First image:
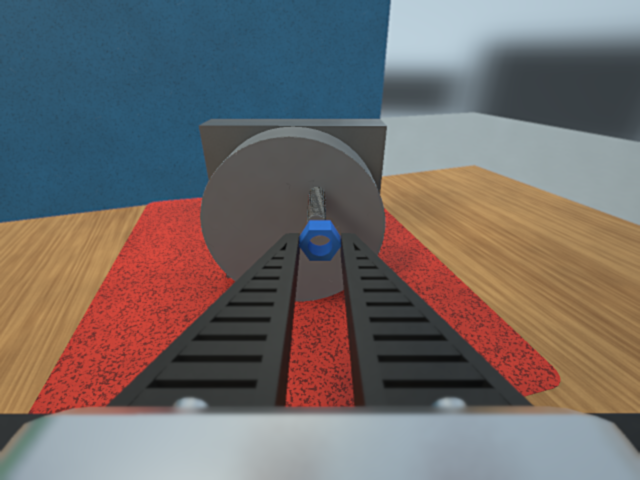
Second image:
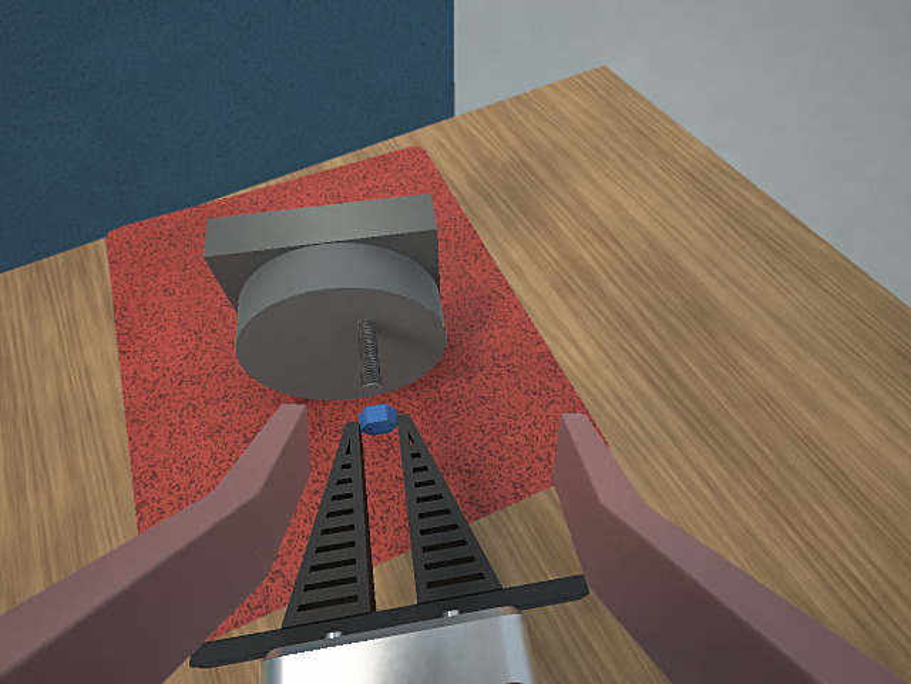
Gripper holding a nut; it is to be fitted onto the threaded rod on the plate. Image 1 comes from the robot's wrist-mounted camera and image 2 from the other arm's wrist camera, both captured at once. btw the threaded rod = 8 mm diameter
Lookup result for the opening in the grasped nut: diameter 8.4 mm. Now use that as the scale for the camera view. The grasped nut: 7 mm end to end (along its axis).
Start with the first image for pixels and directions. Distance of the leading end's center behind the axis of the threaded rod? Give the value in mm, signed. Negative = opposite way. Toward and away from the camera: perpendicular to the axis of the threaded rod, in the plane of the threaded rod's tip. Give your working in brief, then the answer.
The first image: leading end at [319, 235], threaded rod at [316, 223]
The second image: leading end at [377, 411], threaded rod at [371, 388]
Let g be the gap along the axis, d the offset away from the first image's camera, and s the offset to the right in the first image
s ≈ 1.5 mm
In the first image it looks 4.3 mm out along the axis: 0.45 g + 0.89 d - 0.01 s = 4.3
In the second image it looks 8.9 mm out along the axis: 0.88 g + 0.47 d - 0.04 s = 8.9
Solving: g = 10.4 mm, d = -0.4 mm
Answer: -0.4

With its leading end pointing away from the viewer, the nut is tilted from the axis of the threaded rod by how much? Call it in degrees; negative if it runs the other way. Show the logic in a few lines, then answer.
Leading end at [319, 235]
10 mm back along its center line: [320, 251]
If it were straight, that would be at [319, 250]
The difference has a component of 0.9 px away from the viewer
At about 2.54 px/mm, that's 0.9 / 2.54 = 0.4 mm
Its rear end leans asin(0.4 / 10) = 2° that way, so its leading end points toward the viewer
Answer: -2
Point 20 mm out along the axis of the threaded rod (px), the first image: [315, 250]
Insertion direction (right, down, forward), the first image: [0.00, -0.50, 0.87]
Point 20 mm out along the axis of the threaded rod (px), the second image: [375, 435]
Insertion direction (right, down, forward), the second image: [-0.16, -0.83, 0.53]
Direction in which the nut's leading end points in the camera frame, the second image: [-0.17, -0.85, 0.50]
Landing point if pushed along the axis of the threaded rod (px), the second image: [375, 387]
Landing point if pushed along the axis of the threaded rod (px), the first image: [319, 222]
